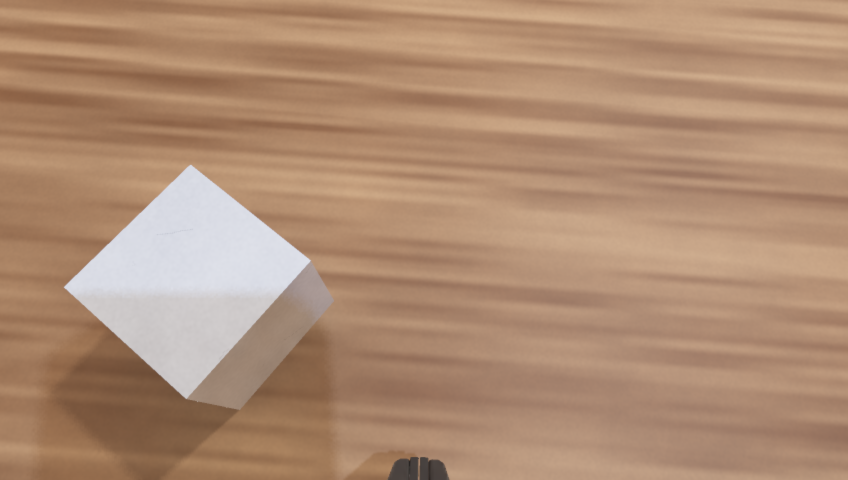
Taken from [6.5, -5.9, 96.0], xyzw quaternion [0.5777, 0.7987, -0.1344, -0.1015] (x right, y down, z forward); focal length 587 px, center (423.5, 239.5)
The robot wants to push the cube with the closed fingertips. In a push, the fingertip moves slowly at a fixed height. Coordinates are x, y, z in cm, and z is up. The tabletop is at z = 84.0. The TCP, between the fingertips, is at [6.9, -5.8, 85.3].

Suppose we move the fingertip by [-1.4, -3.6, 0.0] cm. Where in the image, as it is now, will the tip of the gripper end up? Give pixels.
[255, 327]

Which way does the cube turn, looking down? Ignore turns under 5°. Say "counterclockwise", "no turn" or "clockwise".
no turn

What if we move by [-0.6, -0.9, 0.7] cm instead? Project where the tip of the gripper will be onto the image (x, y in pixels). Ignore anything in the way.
[380, 413]

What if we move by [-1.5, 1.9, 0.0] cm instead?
[550, 417]
